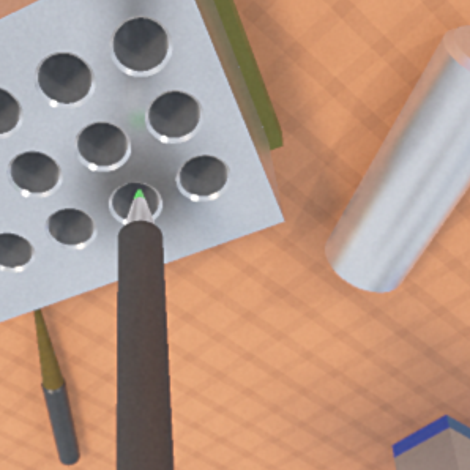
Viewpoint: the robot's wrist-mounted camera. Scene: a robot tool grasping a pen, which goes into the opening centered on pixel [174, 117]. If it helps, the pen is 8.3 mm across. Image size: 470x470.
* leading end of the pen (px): x=139, y=191
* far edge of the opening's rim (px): x=175, y=140
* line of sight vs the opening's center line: 32°
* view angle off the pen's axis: 36°
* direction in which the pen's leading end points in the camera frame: [-0.02, -0.76, 0.65]
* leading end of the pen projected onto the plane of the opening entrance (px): x=138, y=158
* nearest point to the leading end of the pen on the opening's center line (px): x=176, y=150

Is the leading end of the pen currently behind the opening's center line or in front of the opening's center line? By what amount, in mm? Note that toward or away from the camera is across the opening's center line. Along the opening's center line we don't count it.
8.8 mm behind

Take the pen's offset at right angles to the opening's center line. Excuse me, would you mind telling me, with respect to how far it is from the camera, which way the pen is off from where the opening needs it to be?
Too far from the camera
